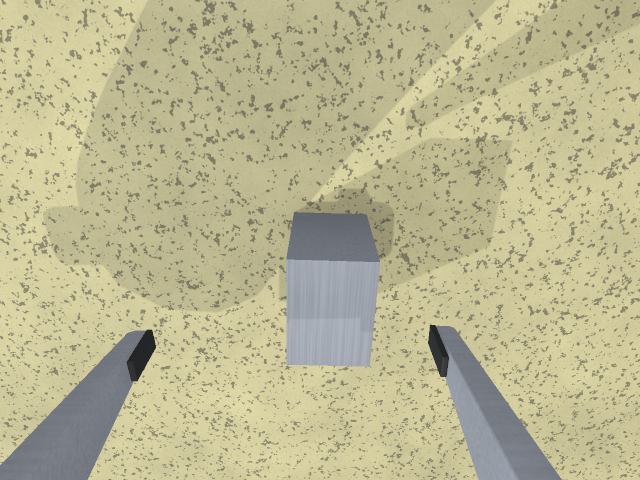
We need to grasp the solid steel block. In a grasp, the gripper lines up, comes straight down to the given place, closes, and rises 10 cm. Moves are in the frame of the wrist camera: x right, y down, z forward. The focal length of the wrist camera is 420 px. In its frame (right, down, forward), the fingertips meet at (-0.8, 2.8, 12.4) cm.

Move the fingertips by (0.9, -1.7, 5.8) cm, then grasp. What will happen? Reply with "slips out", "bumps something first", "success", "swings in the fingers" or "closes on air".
success

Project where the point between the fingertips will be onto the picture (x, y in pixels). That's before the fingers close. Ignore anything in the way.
(320, 265)

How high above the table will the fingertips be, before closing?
1.4 cm

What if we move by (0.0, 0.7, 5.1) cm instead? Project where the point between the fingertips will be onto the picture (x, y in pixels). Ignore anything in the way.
(299, 325)

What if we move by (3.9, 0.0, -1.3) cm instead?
(434, 347)
